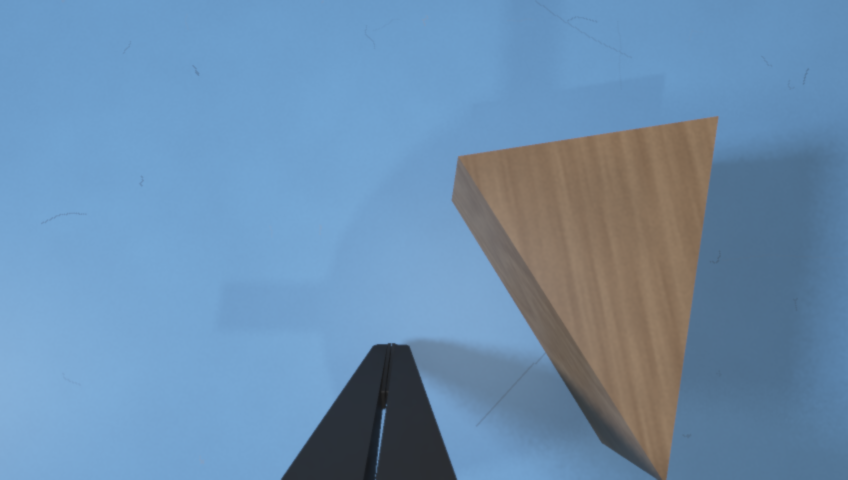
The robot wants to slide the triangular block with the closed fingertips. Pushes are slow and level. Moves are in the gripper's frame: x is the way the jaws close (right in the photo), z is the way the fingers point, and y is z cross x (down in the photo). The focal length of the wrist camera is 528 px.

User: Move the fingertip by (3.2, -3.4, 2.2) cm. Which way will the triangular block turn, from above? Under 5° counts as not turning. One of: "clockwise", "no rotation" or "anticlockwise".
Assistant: clockwise

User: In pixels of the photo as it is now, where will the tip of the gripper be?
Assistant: (515, 194)

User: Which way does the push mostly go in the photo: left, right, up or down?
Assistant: up

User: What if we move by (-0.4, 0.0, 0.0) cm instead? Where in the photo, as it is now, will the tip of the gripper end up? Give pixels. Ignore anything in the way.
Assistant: (374, 350)

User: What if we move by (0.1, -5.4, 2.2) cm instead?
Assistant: (397, 116)

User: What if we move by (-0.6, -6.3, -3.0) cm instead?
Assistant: (328, 116)

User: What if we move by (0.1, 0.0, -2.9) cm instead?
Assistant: (387, 436)
